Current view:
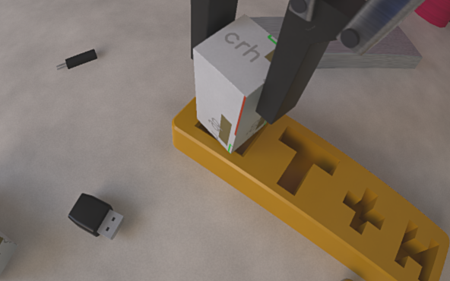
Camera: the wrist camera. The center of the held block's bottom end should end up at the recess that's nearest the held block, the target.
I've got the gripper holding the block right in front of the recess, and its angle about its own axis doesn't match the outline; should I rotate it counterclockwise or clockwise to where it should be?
Rotate it 12° counterclockwise.

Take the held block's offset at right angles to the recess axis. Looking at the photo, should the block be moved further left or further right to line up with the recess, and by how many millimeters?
Further right, 2 mm

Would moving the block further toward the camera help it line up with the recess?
No

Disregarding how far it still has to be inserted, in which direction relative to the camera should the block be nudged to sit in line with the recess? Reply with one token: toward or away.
away

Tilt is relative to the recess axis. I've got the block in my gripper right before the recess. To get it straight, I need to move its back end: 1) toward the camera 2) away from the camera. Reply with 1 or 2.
2

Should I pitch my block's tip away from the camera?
No.
